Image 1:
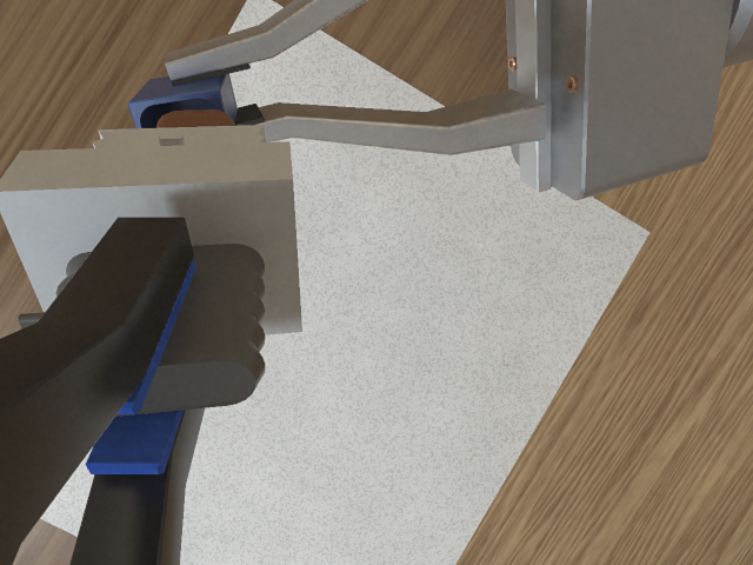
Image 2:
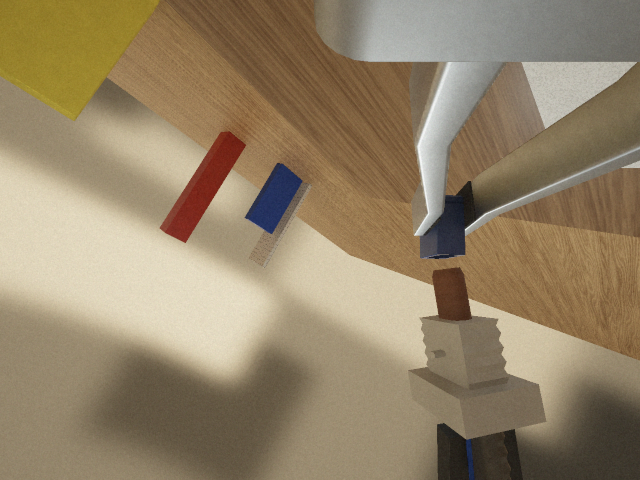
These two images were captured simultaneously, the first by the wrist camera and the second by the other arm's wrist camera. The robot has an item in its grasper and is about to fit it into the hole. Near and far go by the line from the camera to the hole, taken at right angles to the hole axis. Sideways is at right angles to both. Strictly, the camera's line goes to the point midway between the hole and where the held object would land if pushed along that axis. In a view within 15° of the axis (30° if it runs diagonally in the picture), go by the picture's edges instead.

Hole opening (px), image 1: (180, 120)
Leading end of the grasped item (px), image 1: (198, 123)
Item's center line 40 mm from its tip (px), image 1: (181, 207)
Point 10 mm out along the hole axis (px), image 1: (174, 131)
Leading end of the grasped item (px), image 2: (446, 268)
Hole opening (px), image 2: (441, 257)
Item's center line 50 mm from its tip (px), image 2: (465, 382)
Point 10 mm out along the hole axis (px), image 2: (441, 278)
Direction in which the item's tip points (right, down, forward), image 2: [-0.12, -0.98, 0.14]
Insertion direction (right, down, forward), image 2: [0.02, -0.99, 0.14]
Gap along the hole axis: 6 mm
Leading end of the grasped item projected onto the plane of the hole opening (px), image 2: (445, 256)
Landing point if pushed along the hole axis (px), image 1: (200, 117)

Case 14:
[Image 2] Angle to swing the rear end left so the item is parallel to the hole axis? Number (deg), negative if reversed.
8

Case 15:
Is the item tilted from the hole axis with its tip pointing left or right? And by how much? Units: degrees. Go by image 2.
Left, 8 degrees

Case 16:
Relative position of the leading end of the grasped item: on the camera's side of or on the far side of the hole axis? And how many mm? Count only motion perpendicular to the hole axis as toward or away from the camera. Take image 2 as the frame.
Camera's side, 5 mm

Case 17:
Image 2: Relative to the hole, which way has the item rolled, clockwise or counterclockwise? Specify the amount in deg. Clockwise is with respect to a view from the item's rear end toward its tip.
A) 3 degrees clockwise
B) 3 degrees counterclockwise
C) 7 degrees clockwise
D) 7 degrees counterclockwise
C

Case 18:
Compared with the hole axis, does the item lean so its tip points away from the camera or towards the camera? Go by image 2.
Towards

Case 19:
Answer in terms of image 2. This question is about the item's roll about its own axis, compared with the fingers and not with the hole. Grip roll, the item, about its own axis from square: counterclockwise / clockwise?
Clockwise

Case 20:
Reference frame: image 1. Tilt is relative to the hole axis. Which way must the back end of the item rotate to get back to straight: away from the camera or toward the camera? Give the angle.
Toward the camera, 6°

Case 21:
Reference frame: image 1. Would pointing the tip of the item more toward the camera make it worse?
Yes
